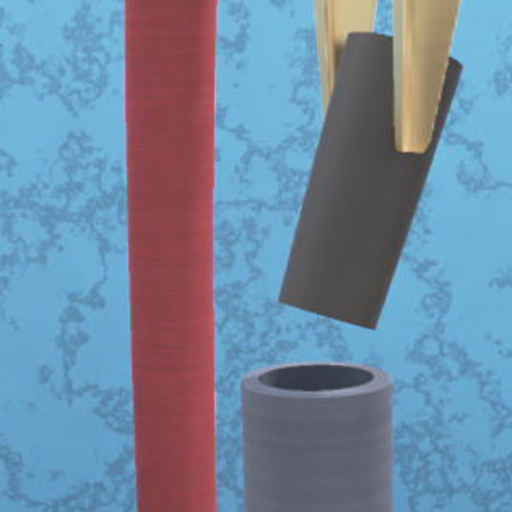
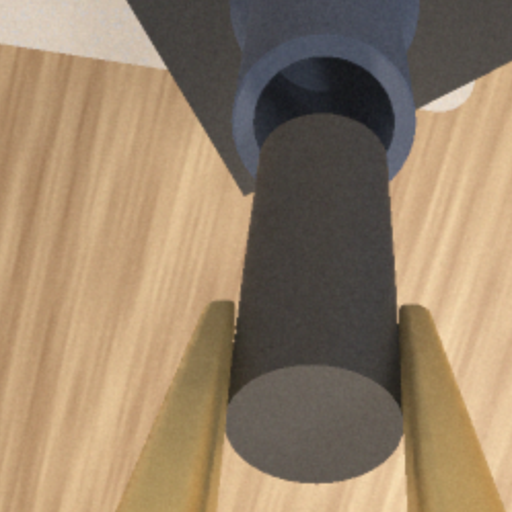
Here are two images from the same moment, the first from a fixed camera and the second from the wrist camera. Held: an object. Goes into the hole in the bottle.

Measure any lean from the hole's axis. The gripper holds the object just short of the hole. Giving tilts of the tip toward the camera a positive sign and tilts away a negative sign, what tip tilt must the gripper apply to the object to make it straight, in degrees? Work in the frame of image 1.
-9°
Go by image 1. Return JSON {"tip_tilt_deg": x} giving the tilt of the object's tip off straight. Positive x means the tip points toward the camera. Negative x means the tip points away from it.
{"tip_tilt_deg": 9}
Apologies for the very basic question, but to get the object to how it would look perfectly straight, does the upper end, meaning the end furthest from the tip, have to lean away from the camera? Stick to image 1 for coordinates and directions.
No
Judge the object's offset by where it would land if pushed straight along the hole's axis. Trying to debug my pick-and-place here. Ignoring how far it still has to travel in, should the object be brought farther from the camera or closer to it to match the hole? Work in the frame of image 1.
Closer
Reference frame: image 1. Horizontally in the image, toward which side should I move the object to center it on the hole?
The left.
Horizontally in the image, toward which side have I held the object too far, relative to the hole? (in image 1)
The right.
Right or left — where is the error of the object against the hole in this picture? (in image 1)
Right
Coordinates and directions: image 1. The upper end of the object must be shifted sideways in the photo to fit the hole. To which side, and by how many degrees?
Left, 18°
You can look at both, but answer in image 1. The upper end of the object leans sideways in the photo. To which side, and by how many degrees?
Right, 18°
